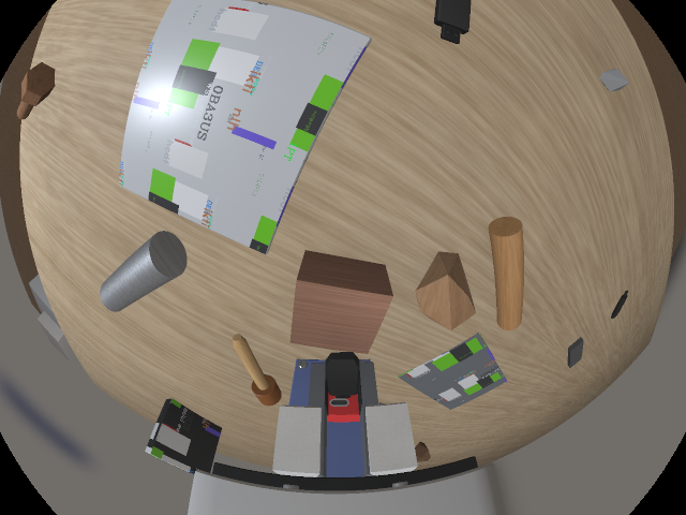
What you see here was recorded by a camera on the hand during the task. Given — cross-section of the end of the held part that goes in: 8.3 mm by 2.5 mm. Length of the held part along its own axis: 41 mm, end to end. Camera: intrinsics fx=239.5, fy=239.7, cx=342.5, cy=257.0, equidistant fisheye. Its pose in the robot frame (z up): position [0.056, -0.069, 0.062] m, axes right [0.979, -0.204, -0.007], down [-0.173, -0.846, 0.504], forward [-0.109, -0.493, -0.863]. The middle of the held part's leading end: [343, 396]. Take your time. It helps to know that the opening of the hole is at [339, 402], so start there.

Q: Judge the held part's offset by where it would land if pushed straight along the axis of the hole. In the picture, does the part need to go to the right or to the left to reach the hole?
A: It needs to go to the left.

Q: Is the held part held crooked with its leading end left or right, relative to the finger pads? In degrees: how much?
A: 0 degrees

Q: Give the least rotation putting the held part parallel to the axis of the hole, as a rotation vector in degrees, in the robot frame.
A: [-3, 0, 1]

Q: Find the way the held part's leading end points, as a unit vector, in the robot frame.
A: [-0.19, -0.98, -0.05]

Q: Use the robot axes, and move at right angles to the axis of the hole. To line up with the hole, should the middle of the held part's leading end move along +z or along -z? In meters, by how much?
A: 0.0005 m +z

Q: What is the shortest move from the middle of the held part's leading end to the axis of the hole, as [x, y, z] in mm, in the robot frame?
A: [-2.2, 0.4, 0.5]

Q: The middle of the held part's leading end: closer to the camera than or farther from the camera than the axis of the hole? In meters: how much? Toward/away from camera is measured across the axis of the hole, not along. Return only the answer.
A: 0.0003 m farther

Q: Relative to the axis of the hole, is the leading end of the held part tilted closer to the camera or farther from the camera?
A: farther
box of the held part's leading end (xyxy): [335, 394, 350, 398]
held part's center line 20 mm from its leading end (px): [342, 379]
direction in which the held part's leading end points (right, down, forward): [0.01, 0.84, 0.55]
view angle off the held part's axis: 24 degrees
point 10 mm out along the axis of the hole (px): [338, 394]
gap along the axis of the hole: 0.0070 m
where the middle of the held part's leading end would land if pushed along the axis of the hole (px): [343, 401]
